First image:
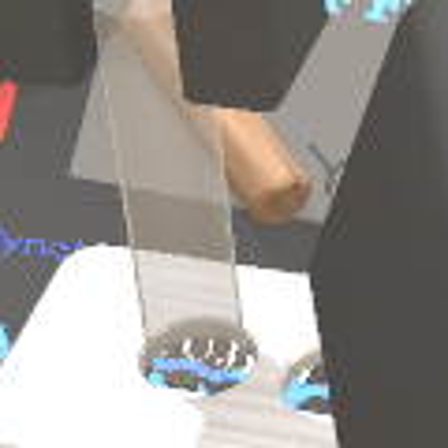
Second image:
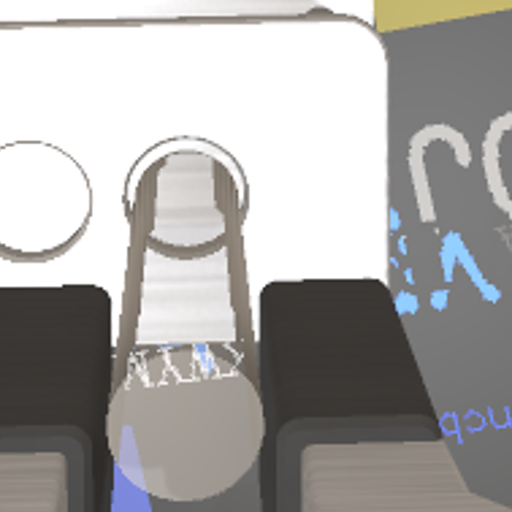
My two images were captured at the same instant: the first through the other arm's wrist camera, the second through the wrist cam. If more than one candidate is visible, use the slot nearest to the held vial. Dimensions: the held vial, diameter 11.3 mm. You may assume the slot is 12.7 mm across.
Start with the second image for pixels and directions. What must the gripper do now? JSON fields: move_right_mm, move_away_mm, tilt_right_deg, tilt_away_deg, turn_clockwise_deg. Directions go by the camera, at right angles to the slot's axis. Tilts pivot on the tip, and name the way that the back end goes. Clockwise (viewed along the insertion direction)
{"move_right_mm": 0.0, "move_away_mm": 0.0, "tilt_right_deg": 0, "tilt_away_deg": 0, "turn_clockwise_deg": 0}
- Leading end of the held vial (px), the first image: (197, 355)
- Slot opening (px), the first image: (197, 356)
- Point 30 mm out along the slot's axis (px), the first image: (170, 154)
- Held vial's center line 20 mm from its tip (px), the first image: (178, 223)
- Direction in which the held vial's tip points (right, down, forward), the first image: [0.24, 0.71, 0.67]
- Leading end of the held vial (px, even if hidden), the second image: (186, 198)
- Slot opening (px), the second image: (186, 198)
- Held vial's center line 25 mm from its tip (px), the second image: (186, 285)
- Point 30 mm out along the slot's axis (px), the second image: (183, 306)
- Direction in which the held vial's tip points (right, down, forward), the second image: [-0.06, -0.10, 0.99]
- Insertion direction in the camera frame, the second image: [-0.05, -0.10, 0.99]
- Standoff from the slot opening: 0 mm
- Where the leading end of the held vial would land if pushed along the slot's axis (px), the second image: (186, 197)
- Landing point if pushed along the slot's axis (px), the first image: (197, 356)
